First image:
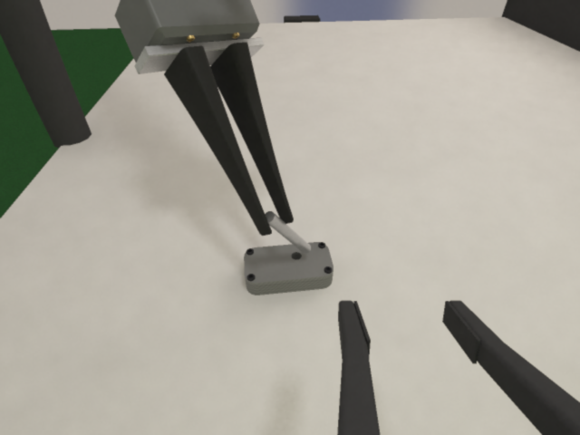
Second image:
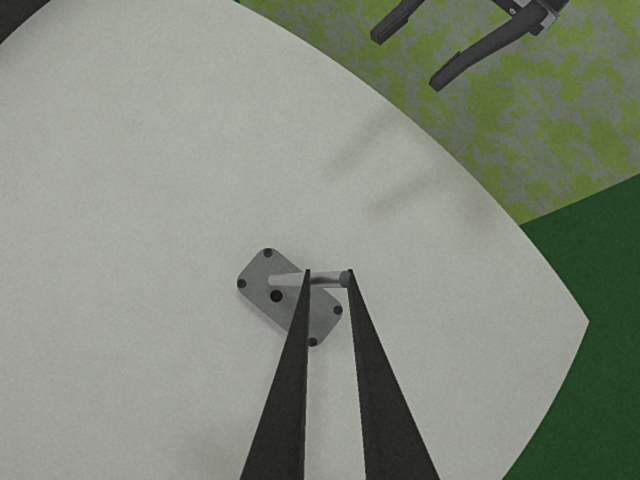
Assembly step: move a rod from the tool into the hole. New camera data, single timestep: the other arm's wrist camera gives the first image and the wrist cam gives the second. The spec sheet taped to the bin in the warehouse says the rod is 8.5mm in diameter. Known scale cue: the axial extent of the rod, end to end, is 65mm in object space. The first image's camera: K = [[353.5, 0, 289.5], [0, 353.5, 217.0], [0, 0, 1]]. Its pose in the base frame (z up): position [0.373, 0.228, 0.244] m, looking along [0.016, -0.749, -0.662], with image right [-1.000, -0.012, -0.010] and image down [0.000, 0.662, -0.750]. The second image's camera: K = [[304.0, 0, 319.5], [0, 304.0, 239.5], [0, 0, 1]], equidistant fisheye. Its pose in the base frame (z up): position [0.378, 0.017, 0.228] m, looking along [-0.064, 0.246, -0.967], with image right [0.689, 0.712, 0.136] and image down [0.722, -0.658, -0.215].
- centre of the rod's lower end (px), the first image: (306, 248)
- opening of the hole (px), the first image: (296, 255)
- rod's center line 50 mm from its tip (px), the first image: (278, 225)
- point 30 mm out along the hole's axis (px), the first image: (296, 230)
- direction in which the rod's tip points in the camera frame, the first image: [0.43, 0.40, 0.81]
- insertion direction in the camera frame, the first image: [0.01, 0.75, 0.66]
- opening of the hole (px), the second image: (276, 296)
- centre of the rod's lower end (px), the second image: (273, 280)
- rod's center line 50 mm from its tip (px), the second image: (324, 279)
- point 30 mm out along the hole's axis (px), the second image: (276, 294)
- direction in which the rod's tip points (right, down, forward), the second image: [-0.65, 0.11, 0.76]
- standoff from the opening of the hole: 14.9 mm
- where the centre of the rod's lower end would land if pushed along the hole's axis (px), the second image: (274, 282)
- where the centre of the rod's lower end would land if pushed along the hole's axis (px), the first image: (305, 260)
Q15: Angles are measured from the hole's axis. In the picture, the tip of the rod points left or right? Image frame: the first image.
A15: right
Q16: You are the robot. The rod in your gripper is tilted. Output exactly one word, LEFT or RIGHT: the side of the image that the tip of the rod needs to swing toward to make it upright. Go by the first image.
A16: LEFT
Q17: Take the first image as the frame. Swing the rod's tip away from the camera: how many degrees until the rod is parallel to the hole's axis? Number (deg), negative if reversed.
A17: -23
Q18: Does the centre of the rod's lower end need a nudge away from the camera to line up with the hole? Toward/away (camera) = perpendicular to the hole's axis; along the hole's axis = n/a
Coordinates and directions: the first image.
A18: yes
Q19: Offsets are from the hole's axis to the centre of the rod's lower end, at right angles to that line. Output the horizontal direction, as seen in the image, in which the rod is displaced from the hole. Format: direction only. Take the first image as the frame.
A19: right
